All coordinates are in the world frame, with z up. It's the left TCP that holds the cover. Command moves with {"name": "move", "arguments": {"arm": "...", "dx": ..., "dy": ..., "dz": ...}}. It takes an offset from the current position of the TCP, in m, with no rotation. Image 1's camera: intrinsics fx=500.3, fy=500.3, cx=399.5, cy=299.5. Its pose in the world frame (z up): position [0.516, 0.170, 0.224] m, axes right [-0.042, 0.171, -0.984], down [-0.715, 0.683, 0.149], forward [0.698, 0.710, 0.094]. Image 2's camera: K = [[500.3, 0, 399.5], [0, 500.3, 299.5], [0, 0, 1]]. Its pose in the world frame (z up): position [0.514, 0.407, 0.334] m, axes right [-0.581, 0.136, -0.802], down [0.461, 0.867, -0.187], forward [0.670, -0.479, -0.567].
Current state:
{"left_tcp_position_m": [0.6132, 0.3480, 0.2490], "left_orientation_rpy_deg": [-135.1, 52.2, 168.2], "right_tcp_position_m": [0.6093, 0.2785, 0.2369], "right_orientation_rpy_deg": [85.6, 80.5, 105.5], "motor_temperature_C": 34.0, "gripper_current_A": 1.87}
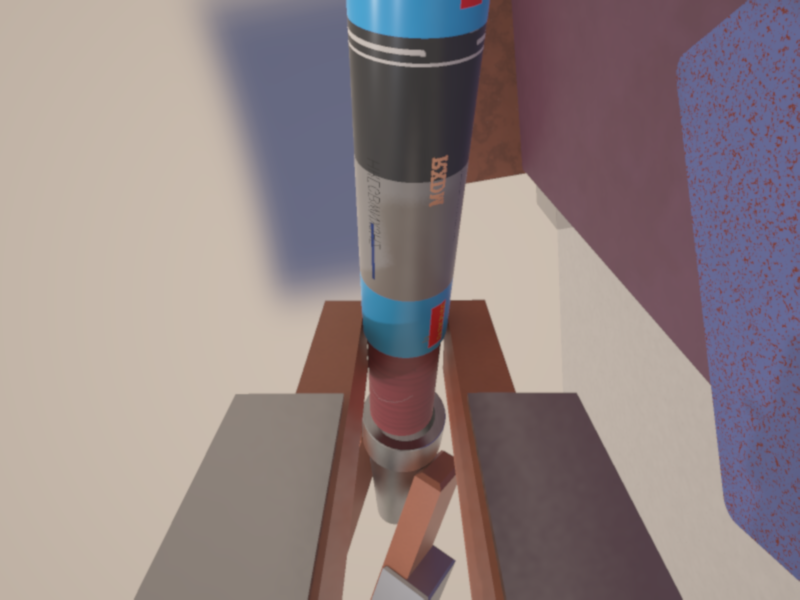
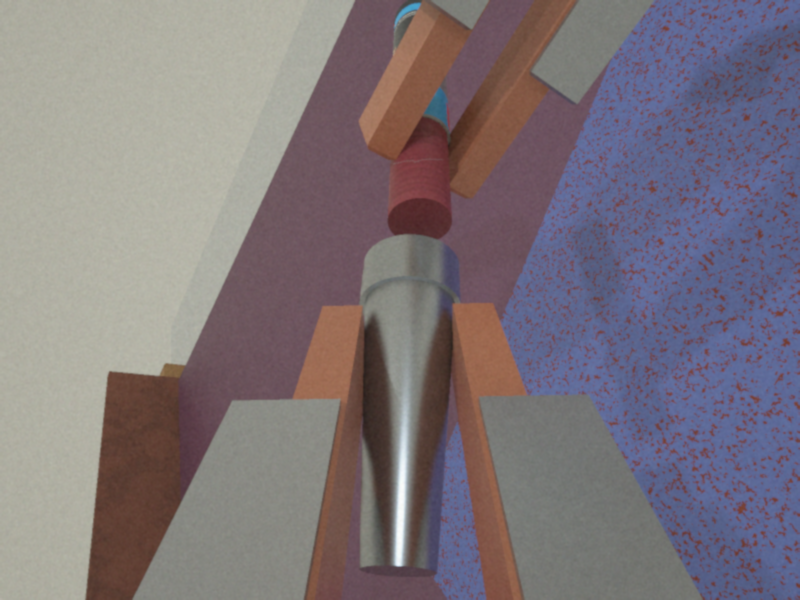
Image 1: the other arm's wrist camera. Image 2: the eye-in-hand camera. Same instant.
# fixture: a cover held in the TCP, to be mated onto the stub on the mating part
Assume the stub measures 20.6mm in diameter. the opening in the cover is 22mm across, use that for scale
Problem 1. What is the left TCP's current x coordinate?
0.6132
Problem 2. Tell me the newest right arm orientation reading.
[85.6, 80.5, 105.5]
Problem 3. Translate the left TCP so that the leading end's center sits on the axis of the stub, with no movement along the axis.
{"name": "move", "arguments": {"arm": "left", "dx": -0.0063, "dy": -0.0003, "dz": 0.0016}}
